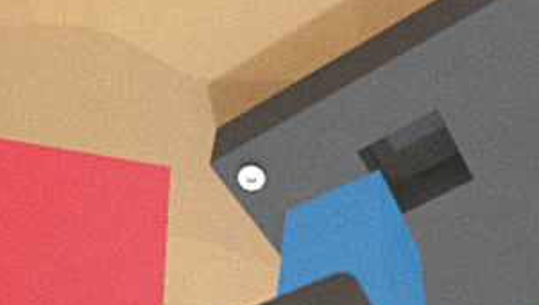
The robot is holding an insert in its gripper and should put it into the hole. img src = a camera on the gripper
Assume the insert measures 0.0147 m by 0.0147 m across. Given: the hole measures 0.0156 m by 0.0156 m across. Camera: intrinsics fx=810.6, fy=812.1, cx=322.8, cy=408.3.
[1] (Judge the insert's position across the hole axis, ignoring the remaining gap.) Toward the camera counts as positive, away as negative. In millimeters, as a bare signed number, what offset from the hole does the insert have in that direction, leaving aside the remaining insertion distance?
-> 7.7
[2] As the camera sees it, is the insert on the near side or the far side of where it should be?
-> the near side
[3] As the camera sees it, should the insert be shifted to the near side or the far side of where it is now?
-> the far side
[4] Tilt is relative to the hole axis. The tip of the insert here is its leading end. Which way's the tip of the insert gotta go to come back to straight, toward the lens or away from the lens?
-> Toward
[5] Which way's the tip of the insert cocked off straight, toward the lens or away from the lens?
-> Away
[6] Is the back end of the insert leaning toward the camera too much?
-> Yes
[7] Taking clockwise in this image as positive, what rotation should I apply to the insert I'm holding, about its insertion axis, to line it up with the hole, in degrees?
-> -4°
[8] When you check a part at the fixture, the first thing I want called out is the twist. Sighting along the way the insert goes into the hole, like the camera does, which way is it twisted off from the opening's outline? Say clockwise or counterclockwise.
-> clockwise
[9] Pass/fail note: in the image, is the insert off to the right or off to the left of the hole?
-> Off to the left
